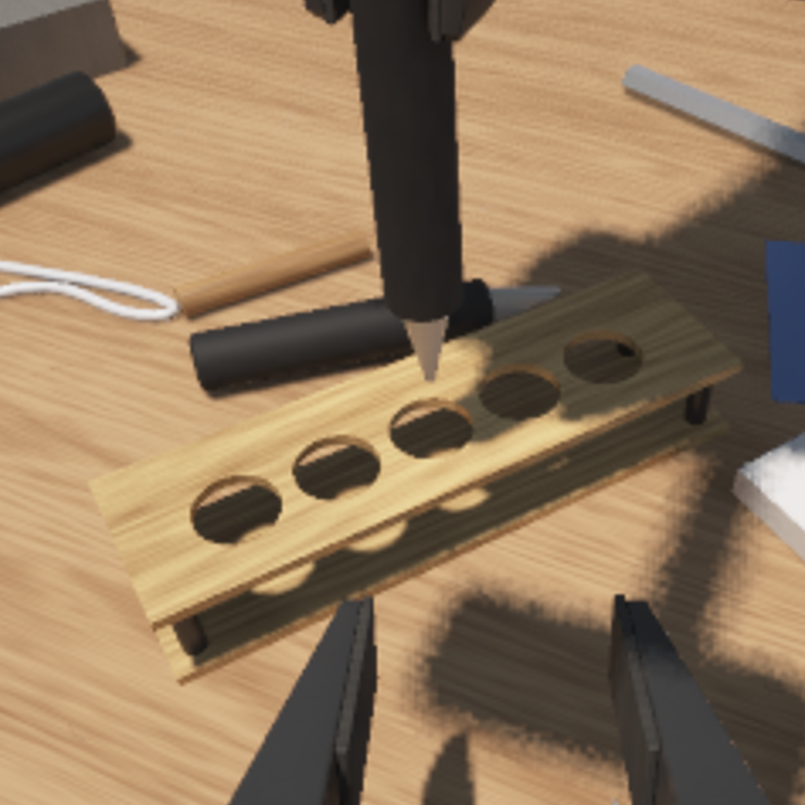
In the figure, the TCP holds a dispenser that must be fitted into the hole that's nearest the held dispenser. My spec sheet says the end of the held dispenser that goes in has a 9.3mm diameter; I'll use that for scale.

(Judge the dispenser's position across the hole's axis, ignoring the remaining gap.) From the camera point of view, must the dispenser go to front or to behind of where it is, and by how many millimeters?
To behind, 3 mm
